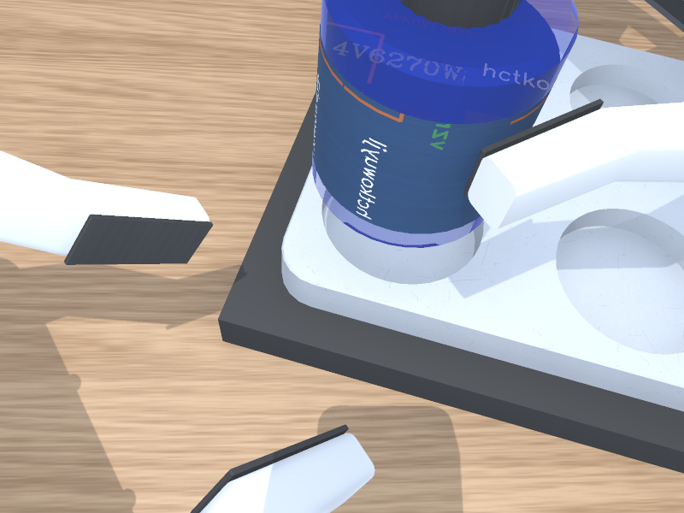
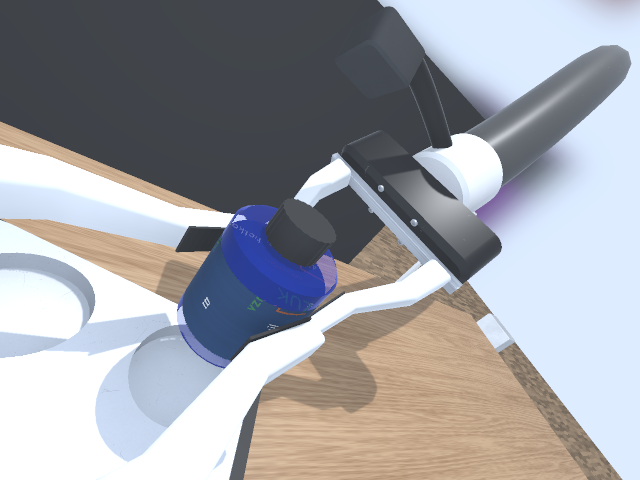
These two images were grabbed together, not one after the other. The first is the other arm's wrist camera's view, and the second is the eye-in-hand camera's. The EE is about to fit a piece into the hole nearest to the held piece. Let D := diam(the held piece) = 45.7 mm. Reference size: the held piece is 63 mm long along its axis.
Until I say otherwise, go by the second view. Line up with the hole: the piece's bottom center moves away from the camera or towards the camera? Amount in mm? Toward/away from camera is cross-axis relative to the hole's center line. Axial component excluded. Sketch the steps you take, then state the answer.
The second view: bottom at (228, 322), hole at (189, 370)
The first view: bottom at (403, 174), hole at (403, 212)
Let g be the gap along the axis, d the offset away from the second view's camera, and s the offset to the right in the second view
s ≈ 0.3 mm
In the second view it looks 23.4 mm out along the axis: 0.56 g + 0.83 d = 23.4
In the first view it looks 9.1 mm out along the axis: 0.61 g - 0.77 d + 0.18 s = 9.1
Solving: g = 27.2 mm, d = 9.8 mm
=> 9.8 mm towards

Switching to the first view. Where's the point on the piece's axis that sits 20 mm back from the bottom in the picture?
(419, 115)

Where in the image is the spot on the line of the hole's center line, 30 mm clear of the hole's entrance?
(423, 142)

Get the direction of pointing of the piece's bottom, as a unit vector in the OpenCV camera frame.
[-0.10, 0.52, 0.85]

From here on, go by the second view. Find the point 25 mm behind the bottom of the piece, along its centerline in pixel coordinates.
(256, 287)

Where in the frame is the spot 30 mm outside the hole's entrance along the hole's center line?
(219, 333)

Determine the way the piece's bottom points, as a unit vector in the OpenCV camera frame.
[-0.59, 0.69, 0.42]

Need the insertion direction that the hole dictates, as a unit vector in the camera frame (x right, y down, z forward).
[-0.59, 0.69, 0.42]

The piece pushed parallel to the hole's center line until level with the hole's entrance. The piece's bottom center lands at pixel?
(202, 355)

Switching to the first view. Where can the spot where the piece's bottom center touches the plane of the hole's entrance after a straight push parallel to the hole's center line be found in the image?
(387, 235)

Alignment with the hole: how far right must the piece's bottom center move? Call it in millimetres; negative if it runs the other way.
2.6

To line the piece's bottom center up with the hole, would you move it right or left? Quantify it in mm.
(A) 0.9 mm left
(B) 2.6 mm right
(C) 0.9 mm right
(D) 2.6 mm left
B
